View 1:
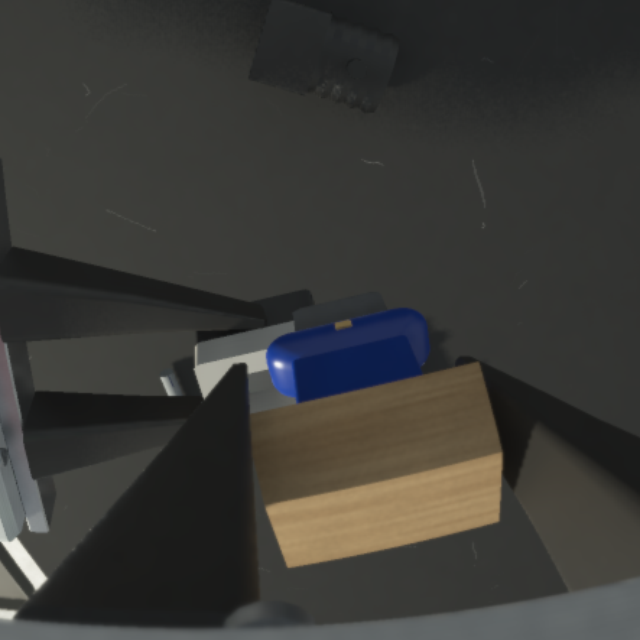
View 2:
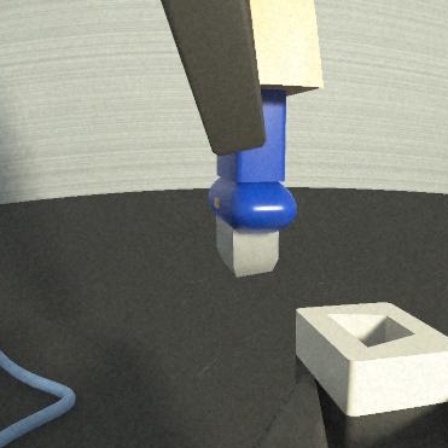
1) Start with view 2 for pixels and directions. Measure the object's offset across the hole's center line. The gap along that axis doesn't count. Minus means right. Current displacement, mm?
24.2 mm
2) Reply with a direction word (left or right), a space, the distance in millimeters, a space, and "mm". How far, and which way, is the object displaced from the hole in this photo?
left 24.2 mm
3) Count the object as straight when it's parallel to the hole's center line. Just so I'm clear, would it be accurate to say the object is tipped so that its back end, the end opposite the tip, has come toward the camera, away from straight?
Yes
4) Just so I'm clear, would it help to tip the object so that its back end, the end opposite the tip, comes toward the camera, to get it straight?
No
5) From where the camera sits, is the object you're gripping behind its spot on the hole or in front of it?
Behind
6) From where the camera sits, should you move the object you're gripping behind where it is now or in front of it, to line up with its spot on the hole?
In front
